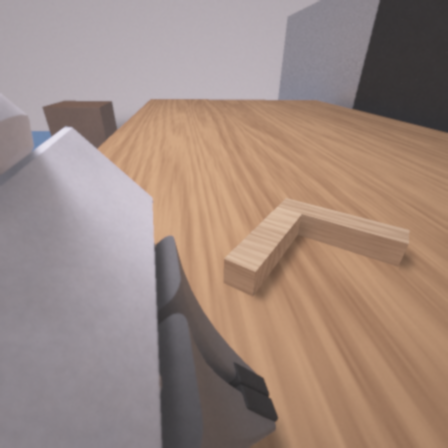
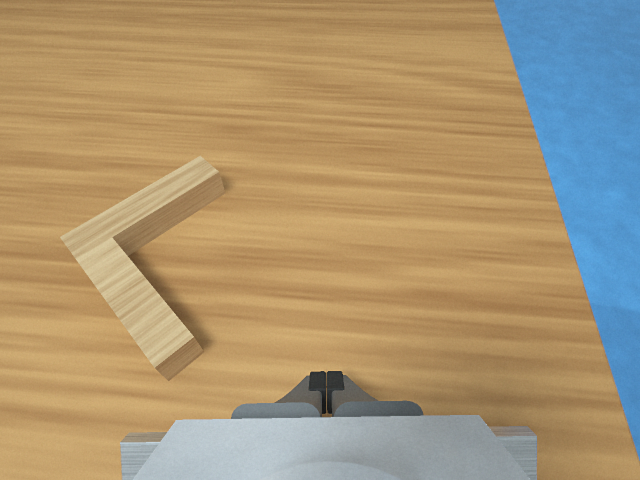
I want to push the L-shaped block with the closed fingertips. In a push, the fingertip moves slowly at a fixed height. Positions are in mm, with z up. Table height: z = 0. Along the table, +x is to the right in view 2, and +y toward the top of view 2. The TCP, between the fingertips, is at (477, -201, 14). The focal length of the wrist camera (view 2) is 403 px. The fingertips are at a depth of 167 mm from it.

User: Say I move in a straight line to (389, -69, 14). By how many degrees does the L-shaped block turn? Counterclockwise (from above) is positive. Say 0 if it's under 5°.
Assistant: 26

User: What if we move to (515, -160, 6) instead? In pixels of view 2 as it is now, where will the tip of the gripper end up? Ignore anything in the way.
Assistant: (403, 300)

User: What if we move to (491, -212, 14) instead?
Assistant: (362, 407)
